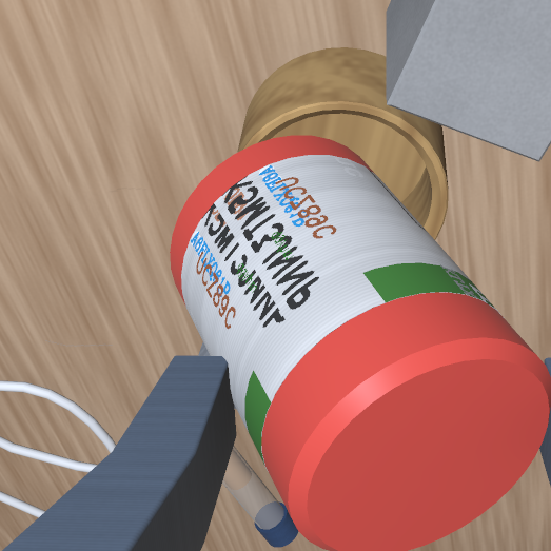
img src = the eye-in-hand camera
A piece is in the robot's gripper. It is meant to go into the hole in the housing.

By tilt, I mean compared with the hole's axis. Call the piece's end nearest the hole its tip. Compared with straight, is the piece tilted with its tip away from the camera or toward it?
It's tilted with its tip away from the camera.
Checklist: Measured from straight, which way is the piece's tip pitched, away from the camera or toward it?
The tip is pitched 3° away from the camera.
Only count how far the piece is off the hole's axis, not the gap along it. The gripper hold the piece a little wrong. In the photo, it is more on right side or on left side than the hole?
Left side
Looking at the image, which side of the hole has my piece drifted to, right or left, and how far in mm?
Left, 12.2 mm
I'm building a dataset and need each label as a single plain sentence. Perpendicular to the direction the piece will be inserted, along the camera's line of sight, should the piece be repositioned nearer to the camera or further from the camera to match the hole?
It should be repositioned further from the camera.
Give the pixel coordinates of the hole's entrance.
(338, 203)
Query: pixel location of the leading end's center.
(276, 234)
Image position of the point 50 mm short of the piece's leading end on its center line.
(393, 408)
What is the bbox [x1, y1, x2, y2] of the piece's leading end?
[178, 140, 368, 317]
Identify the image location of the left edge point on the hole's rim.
(245, 193)
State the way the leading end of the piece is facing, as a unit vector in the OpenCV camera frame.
[-0.37, -0.63, 0.68]
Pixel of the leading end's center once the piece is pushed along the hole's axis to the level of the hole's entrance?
(291, 127)
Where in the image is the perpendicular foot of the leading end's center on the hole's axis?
(331, 315)
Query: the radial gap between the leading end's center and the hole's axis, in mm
22.1 mm
